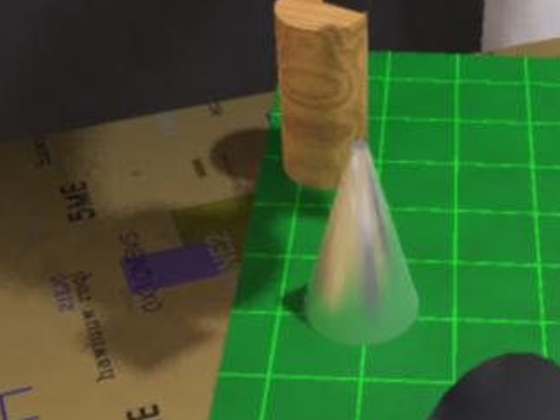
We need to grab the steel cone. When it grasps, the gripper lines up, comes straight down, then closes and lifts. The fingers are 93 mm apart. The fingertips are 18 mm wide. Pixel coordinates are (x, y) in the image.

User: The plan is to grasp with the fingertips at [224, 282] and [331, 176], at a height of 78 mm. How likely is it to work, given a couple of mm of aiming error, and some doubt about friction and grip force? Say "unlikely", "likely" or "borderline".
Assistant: unlikely
